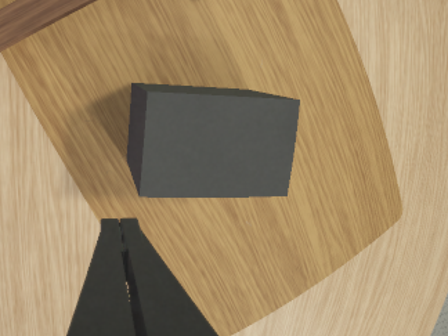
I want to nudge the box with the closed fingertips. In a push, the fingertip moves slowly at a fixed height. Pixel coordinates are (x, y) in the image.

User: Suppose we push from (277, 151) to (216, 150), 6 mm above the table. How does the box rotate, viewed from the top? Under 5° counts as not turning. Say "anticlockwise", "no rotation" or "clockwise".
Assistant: clockwise
